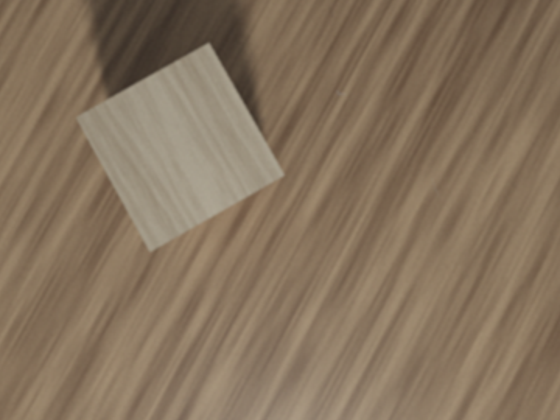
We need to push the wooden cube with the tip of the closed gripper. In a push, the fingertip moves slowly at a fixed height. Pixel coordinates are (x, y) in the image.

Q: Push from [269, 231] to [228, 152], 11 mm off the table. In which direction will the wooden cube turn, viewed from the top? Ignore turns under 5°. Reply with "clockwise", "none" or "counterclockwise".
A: counterclockwise
